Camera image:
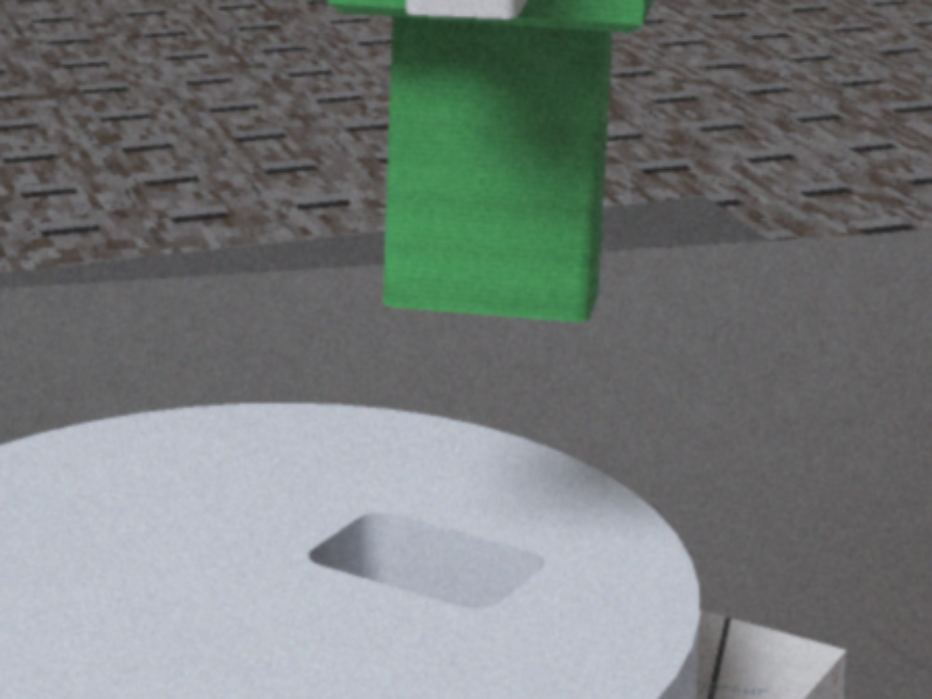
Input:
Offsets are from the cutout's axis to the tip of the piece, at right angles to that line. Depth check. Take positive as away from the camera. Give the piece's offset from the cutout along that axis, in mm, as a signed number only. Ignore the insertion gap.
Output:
-6
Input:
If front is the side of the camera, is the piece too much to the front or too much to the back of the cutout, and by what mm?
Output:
Too much to the front, 6 mm.
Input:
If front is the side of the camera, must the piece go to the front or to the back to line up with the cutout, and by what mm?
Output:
To the back, 6 mm.
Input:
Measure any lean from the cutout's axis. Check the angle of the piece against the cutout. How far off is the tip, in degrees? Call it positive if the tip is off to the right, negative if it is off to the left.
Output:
-2°
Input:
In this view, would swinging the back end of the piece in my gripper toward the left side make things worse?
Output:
No
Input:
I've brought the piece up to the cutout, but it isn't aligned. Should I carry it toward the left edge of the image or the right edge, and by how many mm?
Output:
The left edge, 7 mm
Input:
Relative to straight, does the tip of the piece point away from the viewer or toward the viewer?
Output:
toward
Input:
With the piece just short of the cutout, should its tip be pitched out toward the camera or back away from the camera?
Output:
Back away from the camera
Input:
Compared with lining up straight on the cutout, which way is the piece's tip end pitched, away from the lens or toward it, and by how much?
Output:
Toward the lens, 4°
